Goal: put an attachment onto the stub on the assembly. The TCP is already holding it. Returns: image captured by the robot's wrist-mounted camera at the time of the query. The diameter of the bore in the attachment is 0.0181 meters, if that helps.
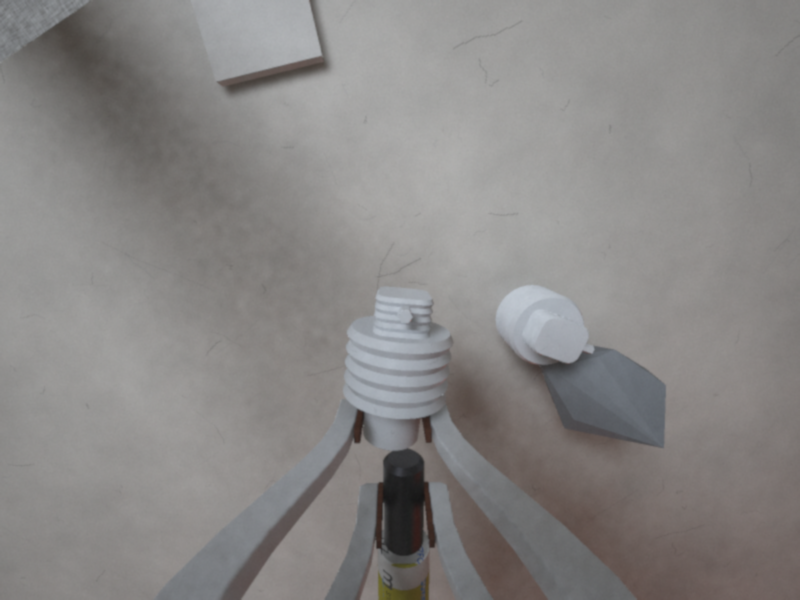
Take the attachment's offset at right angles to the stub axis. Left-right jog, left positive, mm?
-5.2 mm
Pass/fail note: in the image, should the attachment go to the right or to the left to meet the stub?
To the right
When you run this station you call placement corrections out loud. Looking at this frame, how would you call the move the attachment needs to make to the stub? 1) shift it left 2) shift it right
2
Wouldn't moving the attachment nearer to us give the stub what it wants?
No
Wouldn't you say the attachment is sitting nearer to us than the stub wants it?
Yes
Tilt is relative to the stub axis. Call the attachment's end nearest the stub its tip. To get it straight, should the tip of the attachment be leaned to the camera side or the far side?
Lean it 2° to the camera side.
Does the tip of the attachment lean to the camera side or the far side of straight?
It leans to the far side, by 2°.
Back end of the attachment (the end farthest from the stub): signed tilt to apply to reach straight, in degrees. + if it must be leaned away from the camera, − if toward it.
2°
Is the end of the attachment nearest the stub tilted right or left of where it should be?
left
